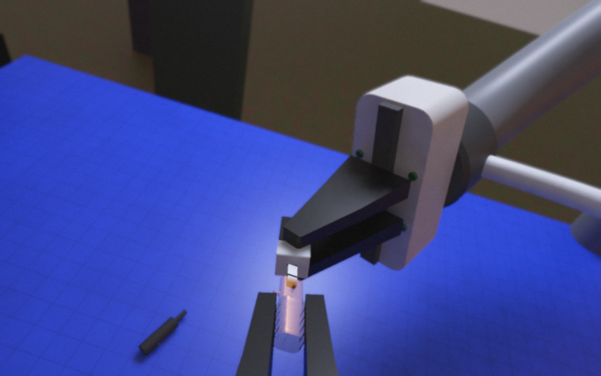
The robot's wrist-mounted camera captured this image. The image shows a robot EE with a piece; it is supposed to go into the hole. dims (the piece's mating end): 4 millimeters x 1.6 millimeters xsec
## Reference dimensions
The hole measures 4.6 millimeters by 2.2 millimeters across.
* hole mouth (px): [292, 266]
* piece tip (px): [292, 266]
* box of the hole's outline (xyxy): [286, 264, 297, 269]
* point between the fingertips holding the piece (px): [290, 301]
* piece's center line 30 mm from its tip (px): [289, 320]
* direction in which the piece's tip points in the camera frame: [0.01, -0.47, 0.88]
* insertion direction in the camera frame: [0.03, -0.47, 0.88]
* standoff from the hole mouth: 2.1 mm
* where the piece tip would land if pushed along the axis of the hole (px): [292, 263]
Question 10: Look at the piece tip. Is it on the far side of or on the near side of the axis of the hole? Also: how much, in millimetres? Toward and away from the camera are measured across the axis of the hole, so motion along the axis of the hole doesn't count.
near side, 1.8 mm
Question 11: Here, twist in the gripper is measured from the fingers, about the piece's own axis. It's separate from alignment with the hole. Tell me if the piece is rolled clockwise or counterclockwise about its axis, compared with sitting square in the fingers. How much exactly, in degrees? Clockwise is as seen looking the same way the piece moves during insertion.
Unclear from this view: somewhere between 34° clockwise and 2° clockwise. I'd look again from closer, or from another side.
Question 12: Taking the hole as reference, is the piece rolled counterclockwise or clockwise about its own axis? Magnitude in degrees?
Hard to tell from this view: somewhere between 32° clockwise and 0°. I'd look again from closer, or from another side.
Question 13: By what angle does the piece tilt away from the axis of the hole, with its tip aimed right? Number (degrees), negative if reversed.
-1
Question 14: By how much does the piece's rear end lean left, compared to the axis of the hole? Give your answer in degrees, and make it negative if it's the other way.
-1
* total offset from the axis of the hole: 1.8 mm
